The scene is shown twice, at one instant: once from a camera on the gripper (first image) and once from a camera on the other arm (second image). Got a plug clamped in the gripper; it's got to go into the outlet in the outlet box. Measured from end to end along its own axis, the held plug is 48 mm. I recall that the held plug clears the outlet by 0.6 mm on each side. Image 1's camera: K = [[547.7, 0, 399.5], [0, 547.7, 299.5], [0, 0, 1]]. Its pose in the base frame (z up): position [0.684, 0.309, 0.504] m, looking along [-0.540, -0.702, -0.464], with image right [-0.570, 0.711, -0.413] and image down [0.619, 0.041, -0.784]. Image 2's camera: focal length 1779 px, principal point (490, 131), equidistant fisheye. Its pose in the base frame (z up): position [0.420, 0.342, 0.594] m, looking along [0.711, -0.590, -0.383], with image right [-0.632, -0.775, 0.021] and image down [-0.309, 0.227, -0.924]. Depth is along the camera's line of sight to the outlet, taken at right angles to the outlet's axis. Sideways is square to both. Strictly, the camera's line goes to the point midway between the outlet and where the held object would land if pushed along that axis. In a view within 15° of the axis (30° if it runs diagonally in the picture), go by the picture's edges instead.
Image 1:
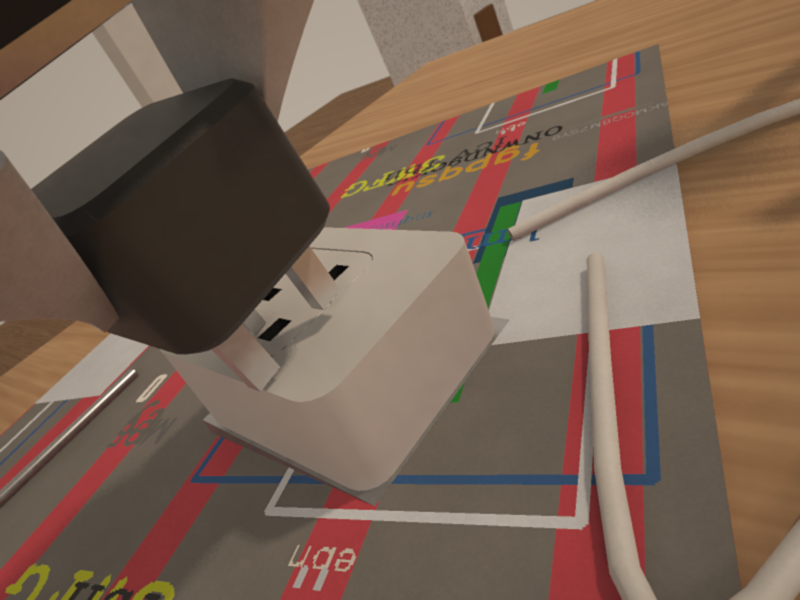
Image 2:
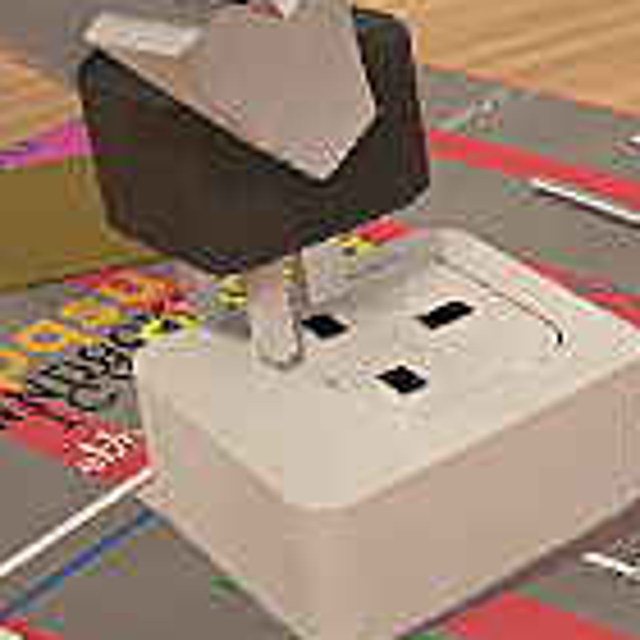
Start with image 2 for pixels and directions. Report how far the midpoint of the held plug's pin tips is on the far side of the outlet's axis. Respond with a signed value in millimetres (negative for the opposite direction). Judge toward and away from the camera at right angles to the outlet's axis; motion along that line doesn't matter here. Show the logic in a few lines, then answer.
Image 2: tip at (287, 313), outlet at (409, 331)
Image 1: tip at (271, 332), outlet at (282, 296)
Let g be the gap along the axis, d the offset away from image 2's camera, and s the offset to the right in image 2
s ≈ -19.7 mm
In image 2 it looks 4.4 mm out along the axis: 0.85 g + 0.53 d + 0.02 s = 4.4
In image 1 it looks -6.1 mm across the axis (right is positive): -1.0 d + 0.09 s = -6.1
Solving: g = 2.9 mm, d = 4.3 mm
Final answer: 4.3

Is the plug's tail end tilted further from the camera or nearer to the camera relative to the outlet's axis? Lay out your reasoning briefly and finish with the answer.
If it were straight, the plug would be seen about 59° from end-on
It's seen about 66° from end-on
Its tail end leans 66 - 59 = 7° further from the camera, so its tip points nearer to the camera
Final answer: Further

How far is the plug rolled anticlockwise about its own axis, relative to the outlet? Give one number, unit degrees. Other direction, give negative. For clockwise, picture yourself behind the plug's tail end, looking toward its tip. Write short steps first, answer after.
Across its tip, its midline runs from (229, 339) to (343, 289)
Matched to the outlet, that would run from (229, 338) to (344, 290)
So it's rolled about 1° anticlockwise
Final answer: 1

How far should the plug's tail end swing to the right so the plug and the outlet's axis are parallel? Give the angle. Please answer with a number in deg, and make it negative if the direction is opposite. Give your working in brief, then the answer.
Tip at (287, 313)
20 mm back along its center line: (266, 202)
If it were straight, that would be at (275, 207)
The difference has a component of 8.2 px to the left
At about 6.21 px/mm, that's 8.2 / 6.21 = 1.3 mm
Its tail end leans asin(1.3 / 20) = 4° that way, so its tip points to the right
Final answer: 4
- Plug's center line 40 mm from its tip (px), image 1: (146, 187)
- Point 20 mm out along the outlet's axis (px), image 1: (243, 230)
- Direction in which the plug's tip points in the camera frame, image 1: [0.43, 0.69, 0.59]
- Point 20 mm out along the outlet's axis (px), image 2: (400, 224)
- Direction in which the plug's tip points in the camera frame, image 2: [0.13, 0.94, 0.33]
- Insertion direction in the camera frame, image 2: [0.05, 0.90, 0.43]
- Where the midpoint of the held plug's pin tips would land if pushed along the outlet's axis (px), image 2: (289, 328)
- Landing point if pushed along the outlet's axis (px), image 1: (277, 341)
